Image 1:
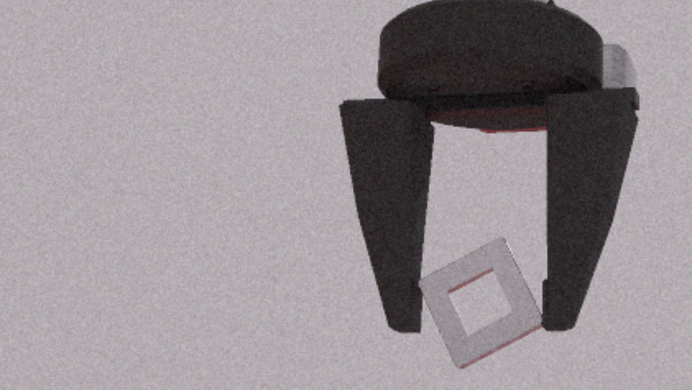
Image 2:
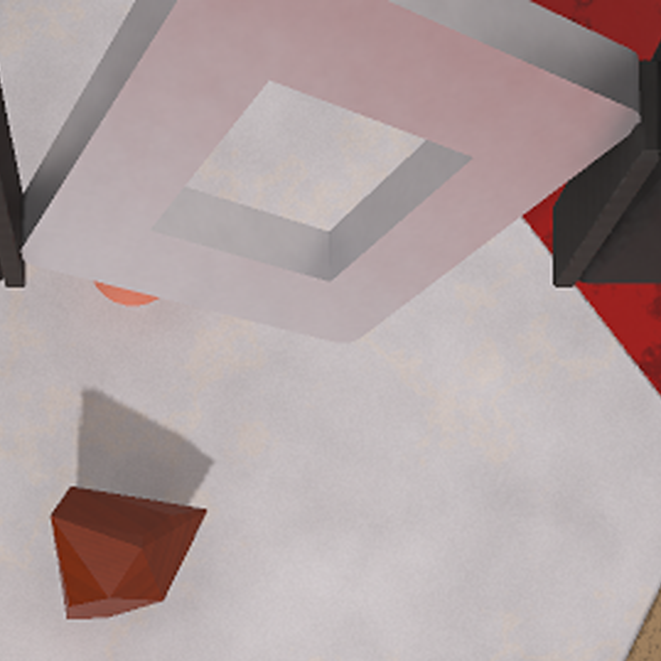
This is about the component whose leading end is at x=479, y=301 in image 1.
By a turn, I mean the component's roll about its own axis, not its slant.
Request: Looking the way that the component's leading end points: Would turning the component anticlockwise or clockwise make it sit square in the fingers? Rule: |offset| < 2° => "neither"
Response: anticlockwise
